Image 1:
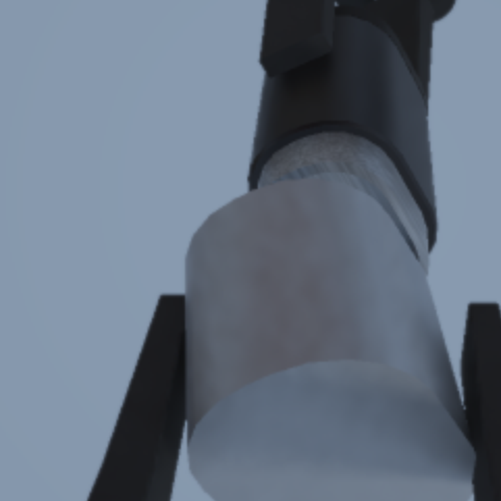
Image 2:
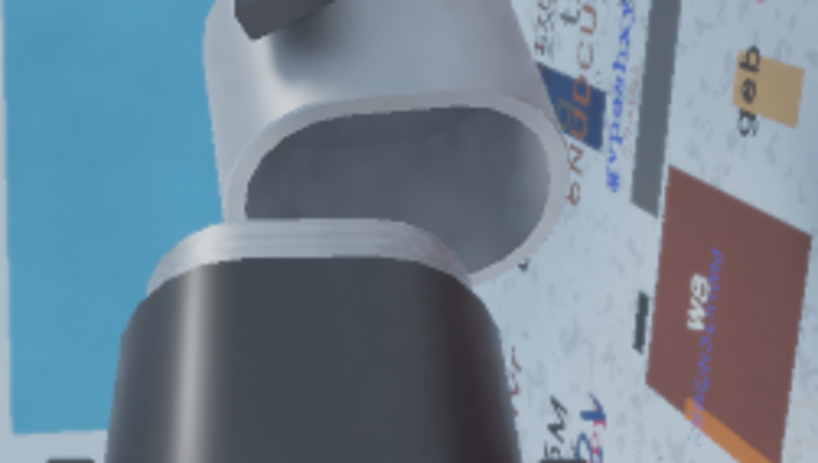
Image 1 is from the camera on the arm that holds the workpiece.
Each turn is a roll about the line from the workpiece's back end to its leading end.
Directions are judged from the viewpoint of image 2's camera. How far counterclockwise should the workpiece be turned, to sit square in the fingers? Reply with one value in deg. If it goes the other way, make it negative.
27

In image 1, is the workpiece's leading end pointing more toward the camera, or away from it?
Away

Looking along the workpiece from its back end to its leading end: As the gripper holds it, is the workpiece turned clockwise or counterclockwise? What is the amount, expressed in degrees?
Counterclockwise, 27 degrees

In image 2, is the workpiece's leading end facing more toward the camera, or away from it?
Toward

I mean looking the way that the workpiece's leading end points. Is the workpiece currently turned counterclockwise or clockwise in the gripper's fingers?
Counterclockwise

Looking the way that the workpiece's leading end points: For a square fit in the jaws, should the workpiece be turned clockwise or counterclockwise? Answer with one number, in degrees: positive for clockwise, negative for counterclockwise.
27
